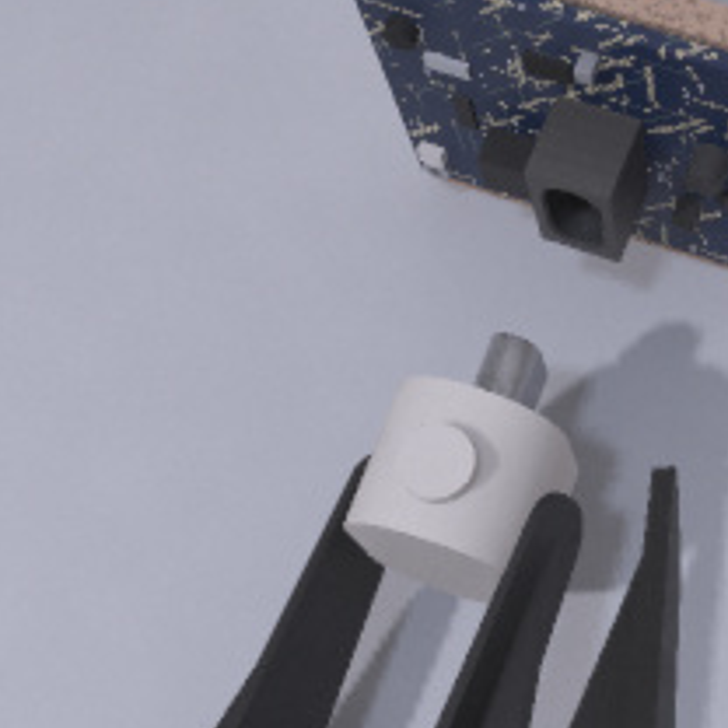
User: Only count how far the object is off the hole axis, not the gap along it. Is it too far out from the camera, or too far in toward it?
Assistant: Too far out from the camera, 6.7 mm.
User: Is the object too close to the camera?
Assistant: No.
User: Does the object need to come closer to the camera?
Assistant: Yes.
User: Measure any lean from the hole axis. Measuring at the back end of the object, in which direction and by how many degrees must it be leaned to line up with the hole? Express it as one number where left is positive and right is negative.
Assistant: +2°
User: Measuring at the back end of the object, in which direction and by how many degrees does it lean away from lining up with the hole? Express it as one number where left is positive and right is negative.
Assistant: -2°
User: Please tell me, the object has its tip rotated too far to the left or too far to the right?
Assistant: Too far to the left.
